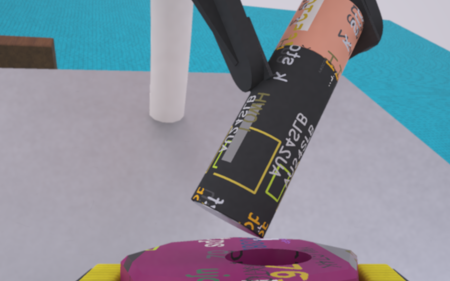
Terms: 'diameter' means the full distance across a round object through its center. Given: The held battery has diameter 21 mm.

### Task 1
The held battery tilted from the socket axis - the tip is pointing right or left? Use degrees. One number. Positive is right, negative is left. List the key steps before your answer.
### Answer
Tip at (225, 219)
50 mm back along its center line: (305, 67)
If it were straight, that would be at (224, 36)
The difference has a component of 81.5 px right
At about 3.46 px/mm, that's 81.5 / 3.46 = 23.6 mm
Its back end leans asin(23.6 / 50) = 28° that way, so its tip points left
Answer: -28

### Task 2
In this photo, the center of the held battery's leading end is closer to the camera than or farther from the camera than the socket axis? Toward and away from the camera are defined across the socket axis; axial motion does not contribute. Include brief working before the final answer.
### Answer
Tip at (225, 219), socket at (267, 256)
Gap along the axis ≈ 9.5 mm
Pushed straight in, it lands at (226, 258)
Its miss has a component of 2.0 px closer to the camera
Scale that way ≈ 0.78 px/mm
Offset = 2.0 / 0.78 = 2.6 mm
Answer: Closer

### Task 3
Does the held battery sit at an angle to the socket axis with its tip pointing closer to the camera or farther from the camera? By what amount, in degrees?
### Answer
10° closer

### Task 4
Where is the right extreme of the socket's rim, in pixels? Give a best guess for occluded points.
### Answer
(310, 255)

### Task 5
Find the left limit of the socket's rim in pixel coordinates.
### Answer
(224, 256)

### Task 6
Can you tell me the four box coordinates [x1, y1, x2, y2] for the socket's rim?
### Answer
[225, 248, 311, 265]

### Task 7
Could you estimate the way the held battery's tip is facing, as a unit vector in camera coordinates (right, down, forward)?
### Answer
[-0.46, 0.84, -0.29]

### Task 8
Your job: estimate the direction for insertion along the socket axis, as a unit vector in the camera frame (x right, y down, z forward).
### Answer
[0.01, 0.99, -0.16]
